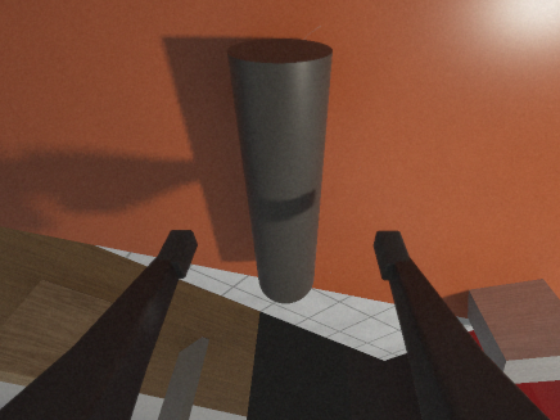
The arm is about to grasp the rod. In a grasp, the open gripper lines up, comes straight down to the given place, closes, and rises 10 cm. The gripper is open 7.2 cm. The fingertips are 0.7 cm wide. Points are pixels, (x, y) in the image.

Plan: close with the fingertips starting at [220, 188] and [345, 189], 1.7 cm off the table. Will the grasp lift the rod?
Yes.
